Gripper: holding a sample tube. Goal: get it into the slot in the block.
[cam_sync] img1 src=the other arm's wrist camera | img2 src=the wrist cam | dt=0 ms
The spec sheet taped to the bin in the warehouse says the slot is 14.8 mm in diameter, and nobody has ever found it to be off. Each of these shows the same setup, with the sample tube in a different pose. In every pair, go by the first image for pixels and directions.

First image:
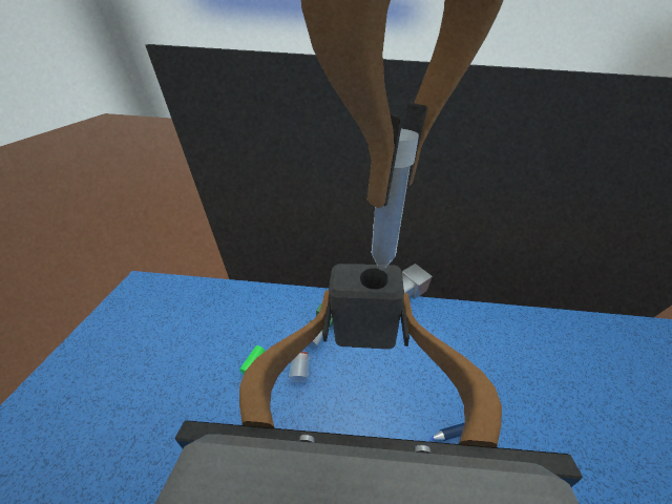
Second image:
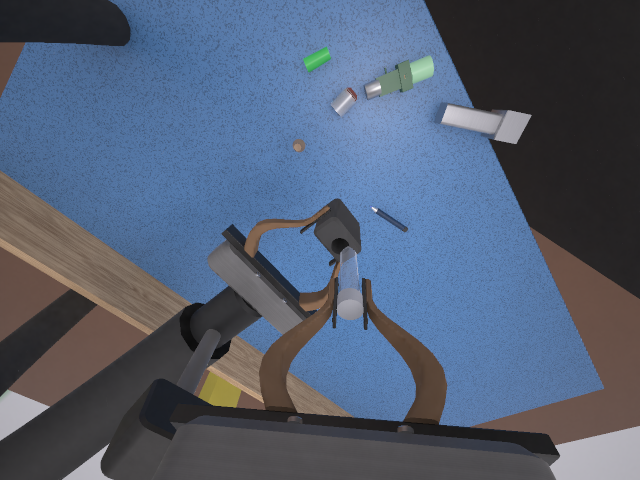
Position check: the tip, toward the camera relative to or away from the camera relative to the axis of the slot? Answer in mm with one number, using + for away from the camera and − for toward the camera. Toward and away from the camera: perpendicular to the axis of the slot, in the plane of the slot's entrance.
5.4
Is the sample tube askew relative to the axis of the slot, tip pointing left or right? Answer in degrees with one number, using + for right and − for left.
-2
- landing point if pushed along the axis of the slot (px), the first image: [381, 271]
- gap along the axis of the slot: 2.2 mm

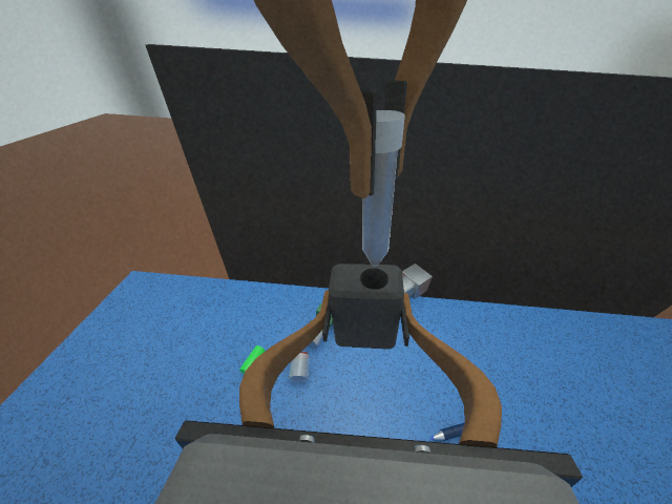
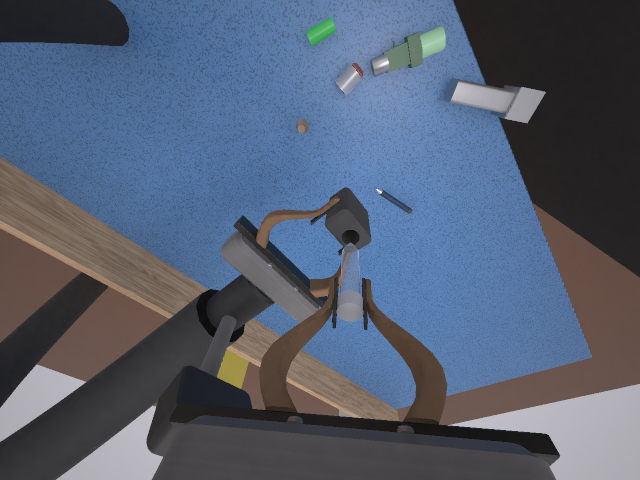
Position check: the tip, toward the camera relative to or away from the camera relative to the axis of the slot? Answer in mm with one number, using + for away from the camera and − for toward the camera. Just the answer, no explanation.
0.0
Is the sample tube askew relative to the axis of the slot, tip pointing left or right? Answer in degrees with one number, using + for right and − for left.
0
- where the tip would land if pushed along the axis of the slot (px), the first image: [374, 278]
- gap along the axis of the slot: 9.9 mm

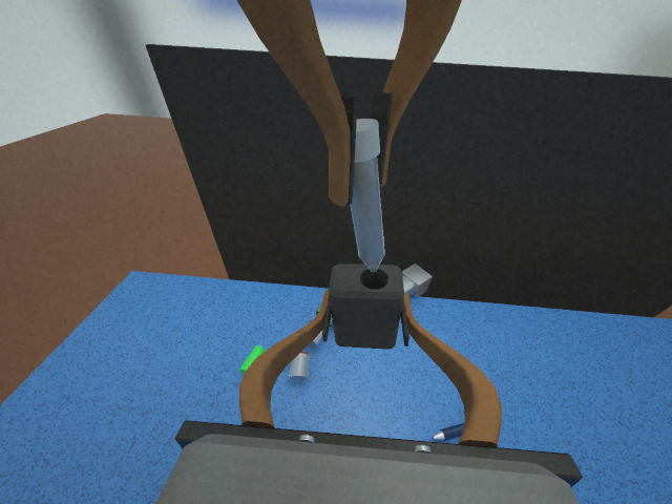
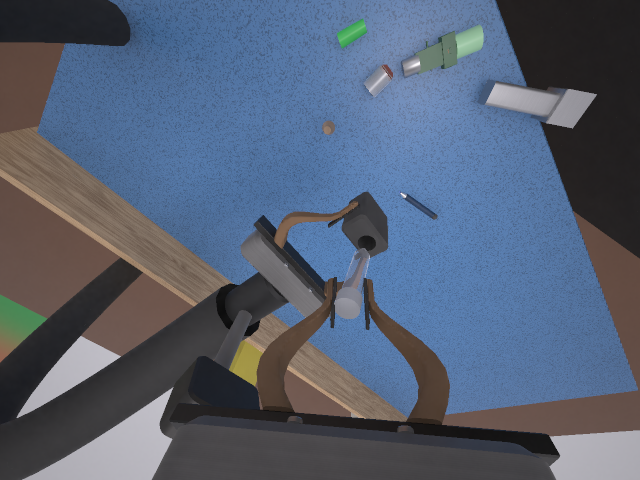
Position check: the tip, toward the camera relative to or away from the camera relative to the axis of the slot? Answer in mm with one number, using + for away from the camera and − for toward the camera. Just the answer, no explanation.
-1.9
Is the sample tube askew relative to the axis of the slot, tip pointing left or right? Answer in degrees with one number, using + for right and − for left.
7
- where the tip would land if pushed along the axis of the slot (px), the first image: [373, 281]
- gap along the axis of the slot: 8.1 mm

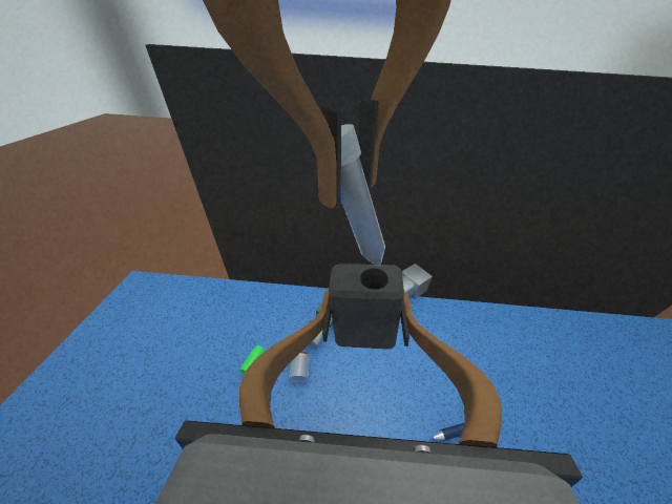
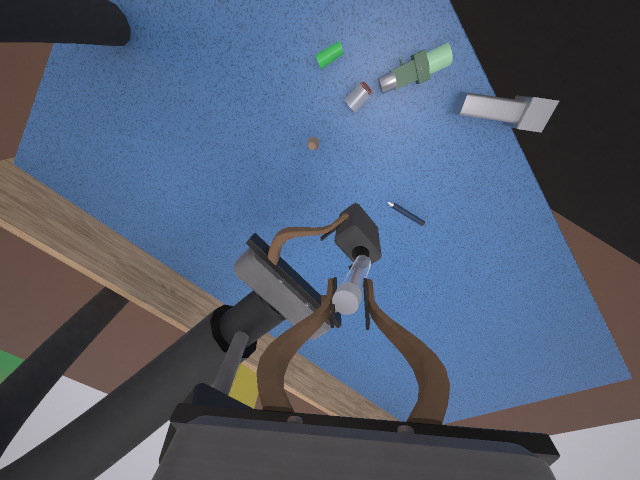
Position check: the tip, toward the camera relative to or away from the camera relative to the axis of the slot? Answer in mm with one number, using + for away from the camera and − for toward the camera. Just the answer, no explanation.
3.7
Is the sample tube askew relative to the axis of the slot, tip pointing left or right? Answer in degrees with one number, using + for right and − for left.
16
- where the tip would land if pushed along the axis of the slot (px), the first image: [377, 273]
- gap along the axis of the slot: 6.5 mm

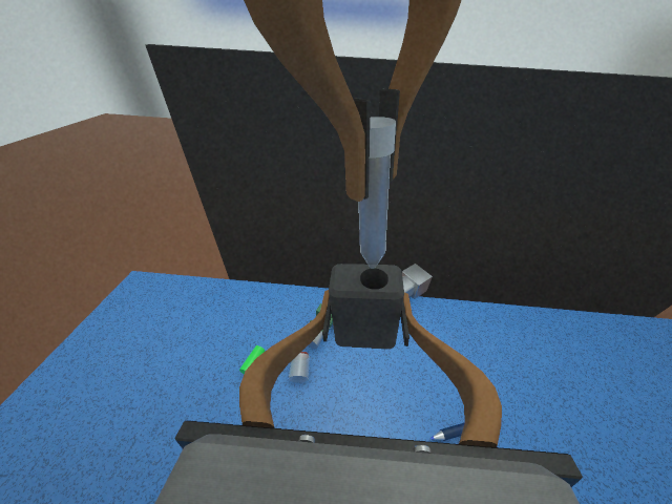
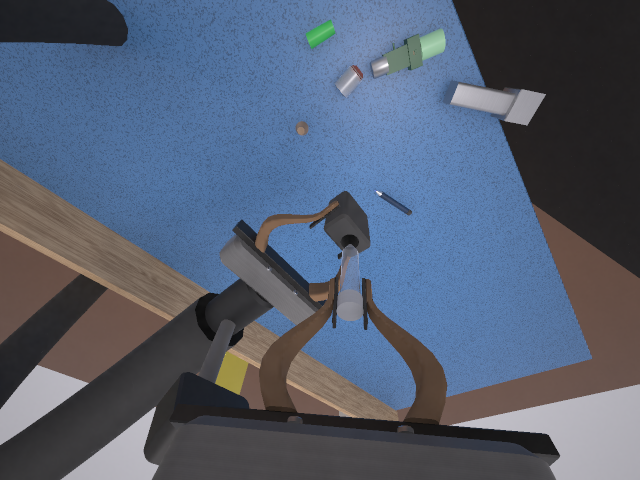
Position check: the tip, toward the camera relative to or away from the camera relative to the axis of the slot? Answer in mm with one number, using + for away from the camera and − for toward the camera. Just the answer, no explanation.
1.1
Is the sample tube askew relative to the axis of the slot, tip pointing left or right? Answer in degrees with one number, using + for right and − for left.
1
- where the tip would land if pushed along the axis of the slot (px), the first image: [372, 276]
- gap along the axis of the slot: 7.3 mm

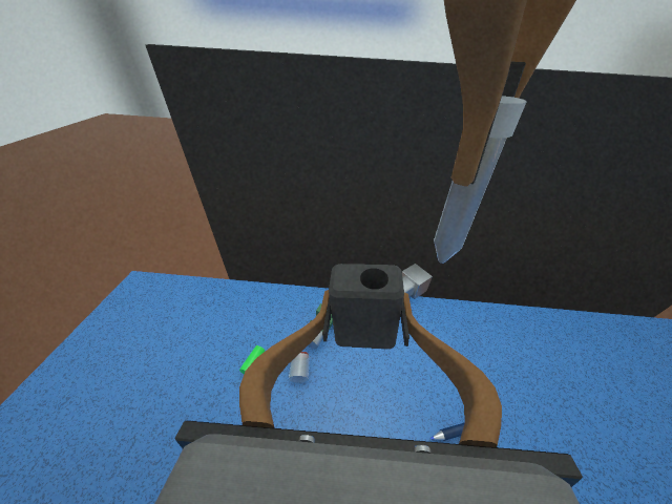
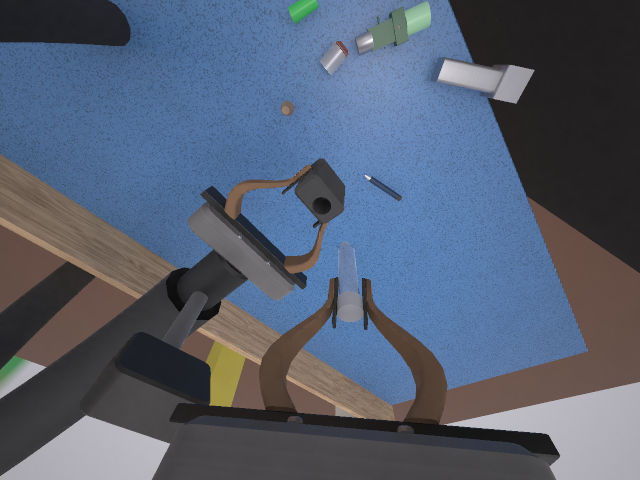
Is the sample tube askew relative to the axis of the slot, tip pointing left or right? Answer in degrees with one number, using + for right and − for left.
-3
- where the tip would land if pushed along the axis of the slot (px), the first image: [436, 279]
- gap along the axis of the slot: 13.2 mm
